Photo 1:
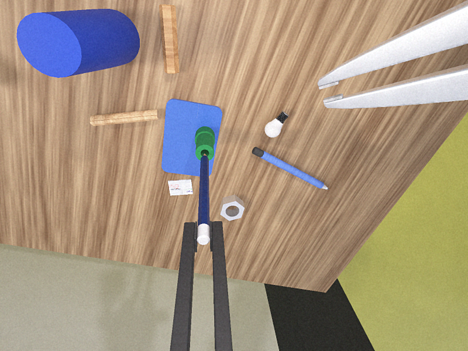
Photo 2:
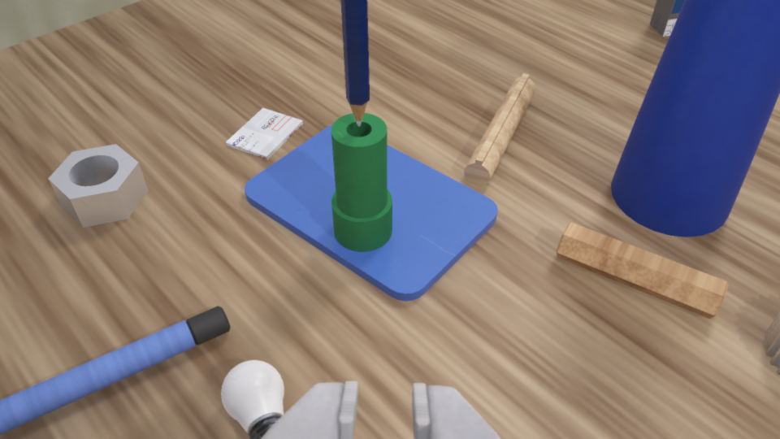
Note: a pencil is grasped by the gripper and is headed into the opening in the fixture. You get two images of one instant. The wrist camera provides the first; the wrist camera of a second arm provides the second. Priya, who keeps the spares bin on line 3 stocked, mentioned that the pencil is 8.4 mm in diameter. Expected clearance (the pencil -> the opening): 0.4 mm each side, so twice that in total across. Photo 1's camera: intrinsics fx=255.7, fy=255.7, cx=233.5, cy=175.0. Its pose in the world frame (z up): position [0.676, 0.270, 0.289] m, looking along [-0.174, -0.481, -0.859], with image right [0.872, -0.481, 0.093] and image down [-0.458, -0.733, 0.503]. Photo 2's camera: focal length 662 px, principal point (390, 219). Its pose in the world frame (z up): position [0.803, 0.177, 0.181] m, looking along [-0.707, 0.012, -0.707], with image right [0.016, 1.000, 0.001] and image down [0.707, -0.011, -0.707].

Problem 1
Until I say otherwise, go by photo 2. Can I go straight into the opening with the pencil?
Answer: Yes. It's lined up and straight, so guide it straight in.
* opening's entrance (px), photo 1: (204, 153)
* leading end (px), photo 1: (204, 153)
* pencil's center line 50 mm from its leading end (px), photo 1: (204, 177)
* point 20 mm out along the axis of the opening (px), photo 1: (204, 161)
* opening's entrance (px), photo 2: (359, 129)
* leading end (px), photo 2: (359, 125)
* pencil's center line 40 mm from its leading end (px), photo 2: (354, 23)
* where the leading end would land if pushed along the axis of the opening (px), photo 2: (359, 129)
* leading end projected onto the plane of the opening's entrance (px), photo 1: (204, 153)
